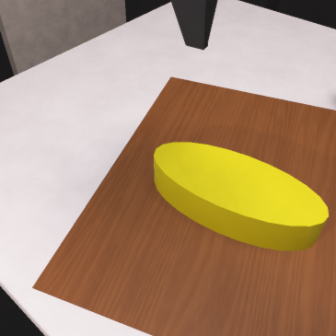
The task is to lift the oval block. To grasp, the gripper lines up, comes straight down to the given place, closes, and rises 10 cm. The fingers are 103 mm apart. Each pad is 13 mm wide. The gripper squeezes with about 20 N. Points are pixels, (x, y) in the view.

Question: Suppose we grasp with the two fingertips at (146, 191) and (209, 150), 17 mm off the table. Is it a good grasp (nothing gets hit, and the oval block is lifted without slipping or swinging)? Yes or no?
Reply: No
